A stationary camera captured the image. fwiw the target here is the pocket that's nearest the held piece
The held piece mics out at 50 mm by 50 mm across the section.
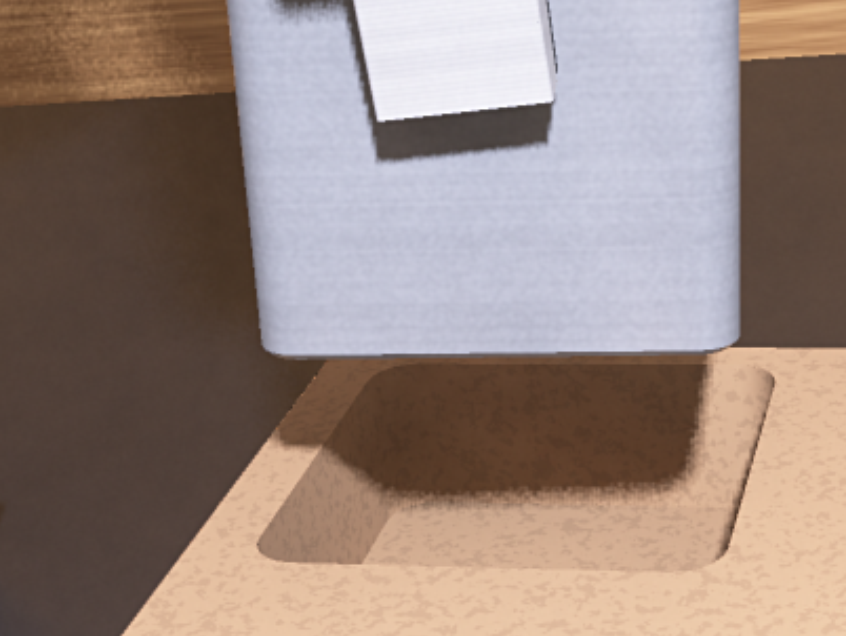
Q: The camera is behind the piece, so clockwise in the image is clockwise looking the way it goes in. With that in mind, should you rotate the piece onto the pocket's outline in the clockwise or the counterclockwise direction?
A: Rotate it in the clockwise direction.
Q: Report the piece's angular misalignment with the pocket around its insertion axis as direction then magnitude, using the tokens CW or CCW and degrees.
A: CCW 9
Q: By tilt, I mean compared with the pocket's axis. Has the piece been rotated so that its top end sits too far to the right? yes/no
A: yes
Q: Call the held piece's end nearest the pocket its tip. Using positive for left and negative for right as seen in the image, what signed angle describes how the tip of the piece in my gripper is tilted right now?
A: 3°
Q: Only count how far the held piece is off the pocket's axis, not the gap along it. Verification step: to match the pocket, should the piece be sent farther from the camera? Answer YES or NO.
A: NO
